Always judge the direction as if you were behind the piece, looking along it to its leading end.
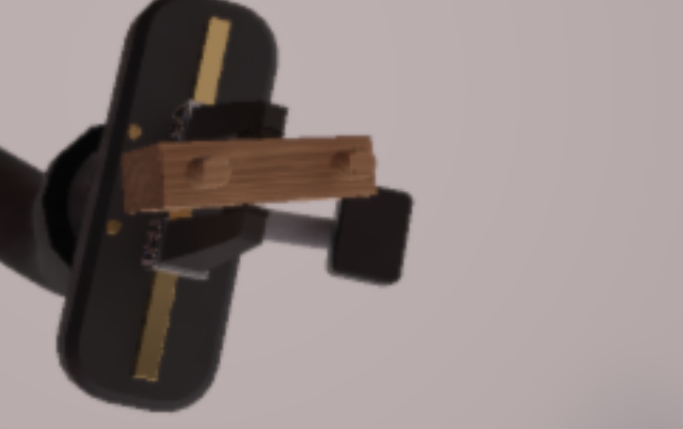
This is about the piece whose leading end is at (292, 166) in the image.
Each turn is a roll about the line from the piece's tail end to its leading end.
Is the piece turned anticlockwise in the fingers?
no
